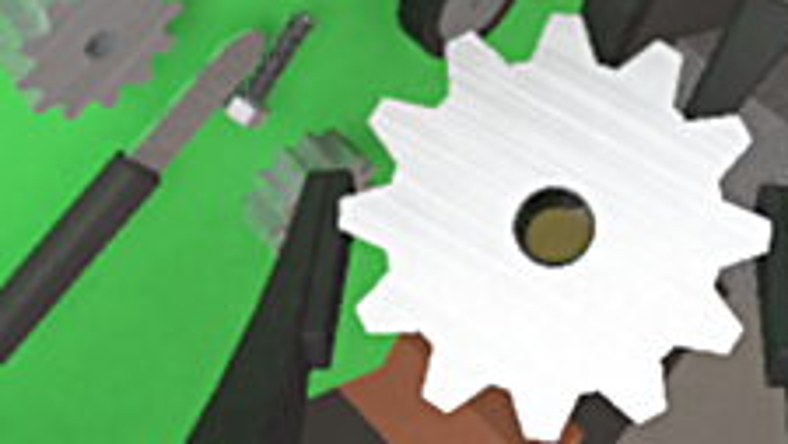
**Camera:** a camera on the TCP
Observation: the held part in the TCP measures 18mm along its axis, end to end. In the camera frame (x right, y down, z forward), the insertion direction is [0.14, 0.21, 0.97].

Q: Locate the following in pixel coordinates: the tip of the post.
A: (556, 238)
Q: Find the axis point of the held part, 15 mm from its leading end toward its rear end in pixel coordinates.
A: (554, 226)
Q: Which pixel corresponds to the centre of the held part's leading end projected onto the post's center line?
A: (535, 241)
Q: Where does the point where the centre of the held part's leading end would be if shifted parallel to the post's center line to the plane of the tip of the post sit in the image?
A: (572, 223)
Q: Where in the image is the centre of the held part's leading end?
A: (554, 223)
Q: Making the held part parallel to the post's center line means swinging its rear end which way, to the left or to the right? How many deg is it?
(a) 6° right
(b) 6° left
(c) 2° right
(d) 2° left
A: b
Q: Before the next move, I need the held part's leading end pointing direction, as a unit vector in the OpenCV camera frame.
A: [0.04, 0.20, 0.98]
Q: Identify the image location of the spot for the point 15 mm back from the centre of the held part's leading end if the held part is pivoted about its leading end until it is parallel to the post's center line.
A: (541, 224)
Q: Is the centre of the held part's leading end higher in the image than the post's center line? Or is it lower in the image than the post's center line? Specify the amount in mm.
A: Higher, 2 mm
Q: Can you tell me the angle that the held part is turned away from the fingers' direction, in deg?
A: 51°
